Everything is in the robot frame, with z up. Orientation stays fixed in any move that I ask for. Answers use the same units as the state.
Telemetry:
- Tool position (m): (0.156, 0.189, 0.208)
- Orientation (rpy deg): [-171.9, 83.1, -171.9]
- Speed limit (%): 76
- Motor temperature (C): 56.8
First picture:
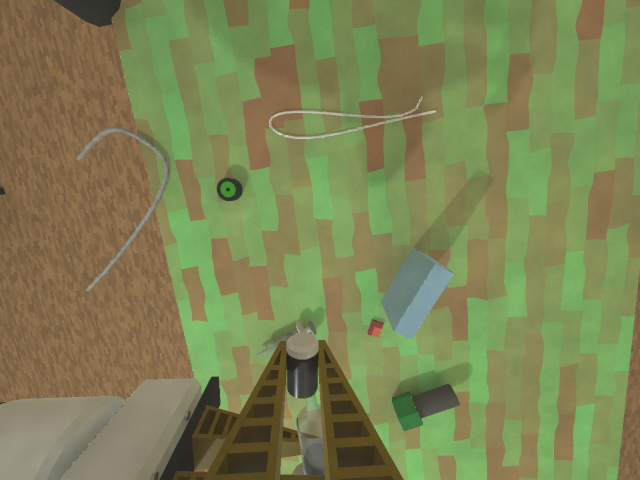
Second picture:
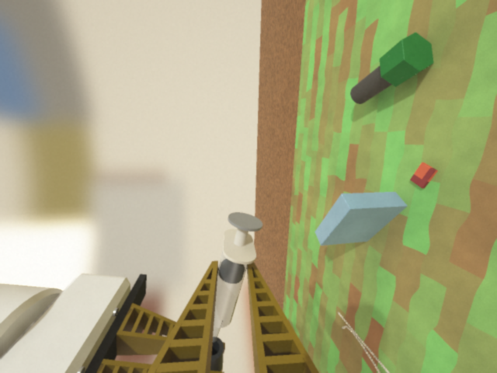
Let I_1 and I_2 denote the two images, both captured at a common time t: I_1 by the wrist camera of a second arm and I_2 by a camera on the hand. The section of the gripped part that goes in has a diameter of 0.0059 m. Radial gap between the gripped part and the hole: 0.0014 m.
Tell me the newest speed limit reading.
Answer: 76%
